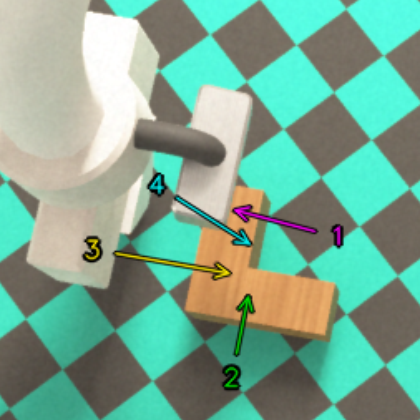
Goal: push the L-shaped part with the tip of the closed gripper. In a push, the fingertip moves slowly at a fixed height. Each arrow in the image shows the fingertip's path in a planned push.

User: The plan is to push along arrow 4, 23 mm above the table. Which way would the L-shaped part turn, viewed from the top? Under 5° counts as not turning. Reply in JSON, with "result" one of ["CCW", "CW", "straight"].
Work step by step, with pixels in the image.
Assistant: The push goes from (176, 197) to (249, 243).
In the image, it goes mostly right.
The center of mass is at (253, 275). Projected to the push's height, it's at (250, 272).
The push's line passes above the center of mass.
Pushing right, above the center of mass, turns it clockwise.
Answer: {"result": "CW"}
